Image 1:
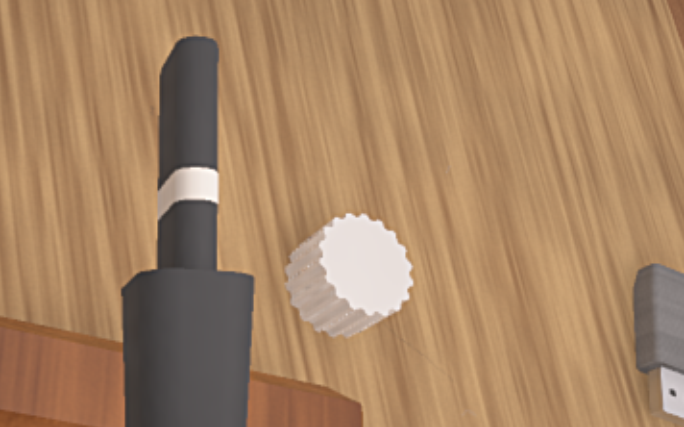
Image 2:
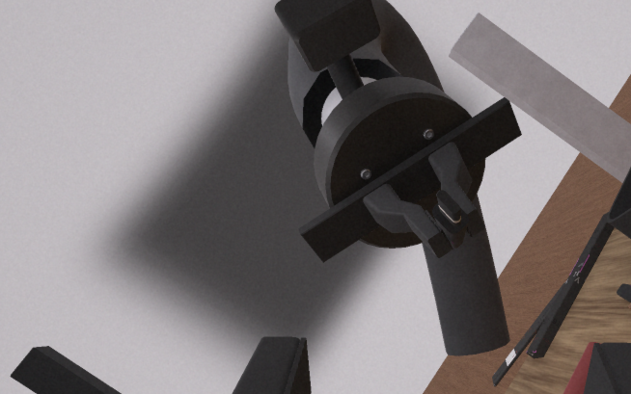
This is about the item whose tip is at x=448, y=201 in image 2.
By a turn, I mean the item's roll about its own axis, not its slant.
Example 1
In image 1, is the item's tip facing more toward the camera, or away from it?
away
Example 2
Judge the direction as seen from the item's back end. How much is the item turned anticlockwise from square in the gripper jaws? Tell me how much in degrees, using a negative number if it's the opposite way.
-9
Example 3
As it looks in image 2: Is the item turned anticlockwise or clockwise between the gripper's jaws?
anticlockwise
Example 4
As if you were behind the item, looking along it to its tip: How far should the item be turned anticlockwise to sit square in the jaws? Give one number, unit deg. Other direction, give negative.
9
